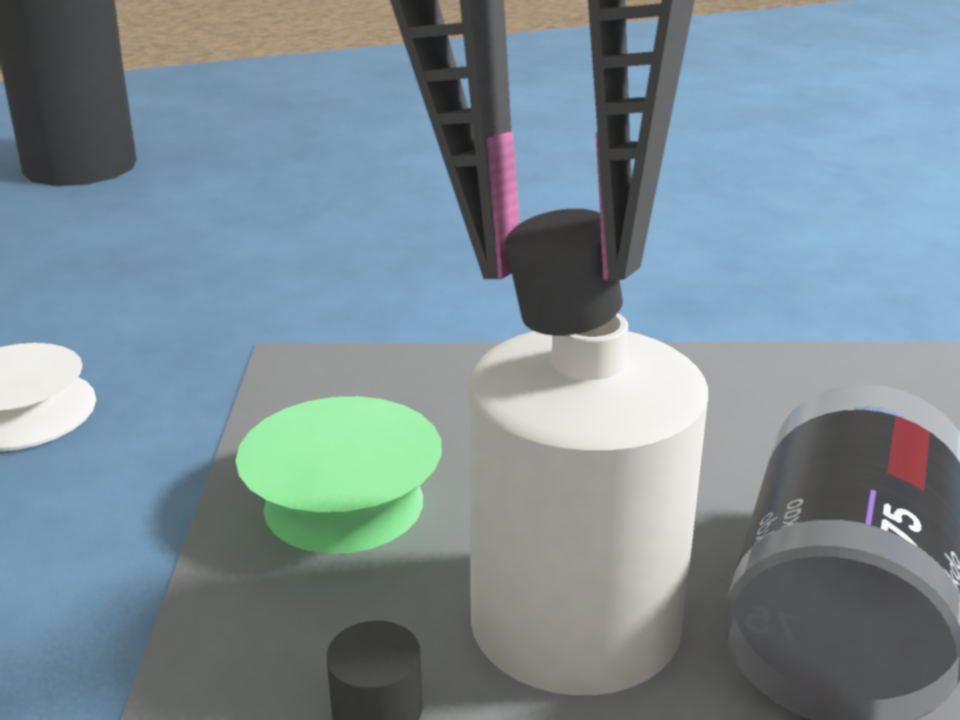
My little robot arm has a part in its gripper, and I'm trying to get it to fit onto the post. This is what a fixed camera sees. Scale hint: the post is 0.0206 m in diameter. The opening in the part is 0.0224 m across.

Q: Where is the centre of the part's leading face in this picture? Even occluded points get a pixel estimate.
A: (571, 308)
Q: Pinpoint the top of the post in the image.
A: (590, 322)
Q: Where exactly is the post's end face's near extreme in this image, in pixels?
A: (589, 339)
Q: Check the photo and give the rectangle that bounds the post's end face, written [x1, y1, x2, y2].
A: [554, 306, 625, 339]
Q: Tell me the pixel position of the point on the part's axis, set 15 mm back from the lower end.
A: (562, 257)
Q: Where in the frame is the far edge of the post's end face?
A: (590, 306)
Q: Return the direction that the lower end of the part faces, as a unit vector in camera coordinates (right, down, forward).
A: [0.20, 0.82, 0.53]
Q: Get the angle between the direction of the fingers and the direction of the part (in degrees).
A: 18°
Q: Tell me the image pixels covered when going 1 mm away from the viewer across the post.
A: 1.7
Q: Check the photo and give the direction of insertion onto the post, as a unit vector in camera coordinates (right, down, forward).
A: [0.00, 0.87, 0.49]
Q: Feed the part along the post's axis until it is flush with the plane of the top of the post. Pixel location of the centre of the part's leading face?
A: (570, 350)
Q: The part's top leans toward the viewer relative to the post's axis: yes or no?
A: Yes
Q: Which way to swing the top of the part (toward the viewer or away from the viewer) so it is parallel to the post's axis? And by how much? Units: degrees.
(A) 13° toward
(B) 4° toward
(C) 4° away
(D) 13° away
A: C
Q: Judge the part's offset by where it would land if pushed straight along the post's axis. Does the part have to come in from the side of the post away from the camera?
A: No
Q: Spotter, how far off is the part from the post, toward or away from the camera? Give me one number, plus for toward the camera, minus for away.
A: +16 mm
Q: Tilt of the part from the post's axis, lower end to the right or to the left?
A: Right
